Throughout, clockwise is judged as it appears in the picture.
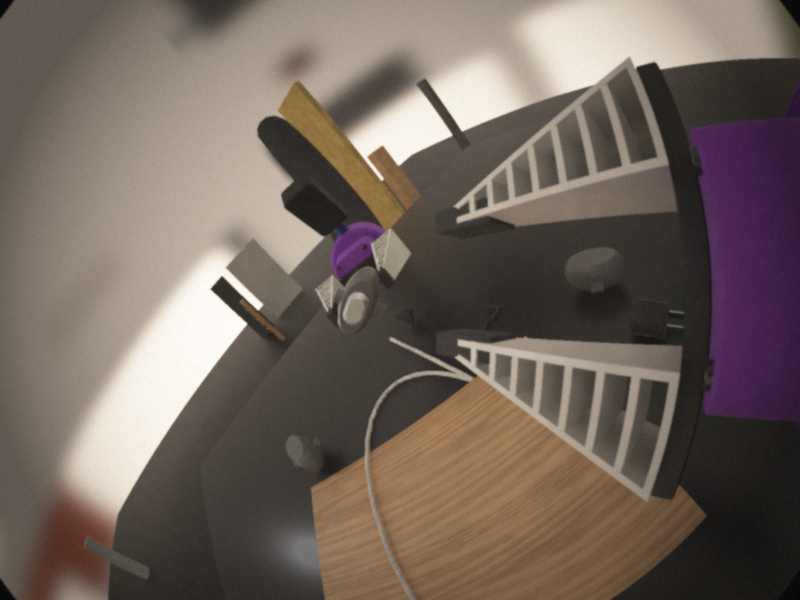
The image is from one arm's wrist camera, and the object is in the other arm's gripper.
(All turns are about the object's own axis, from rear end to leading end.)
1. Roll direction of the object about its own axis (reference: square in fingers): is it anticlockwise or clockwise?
Anticlockwise

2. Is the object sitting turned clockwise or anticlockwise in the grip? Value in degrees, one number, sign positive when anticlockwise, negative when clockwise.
+31
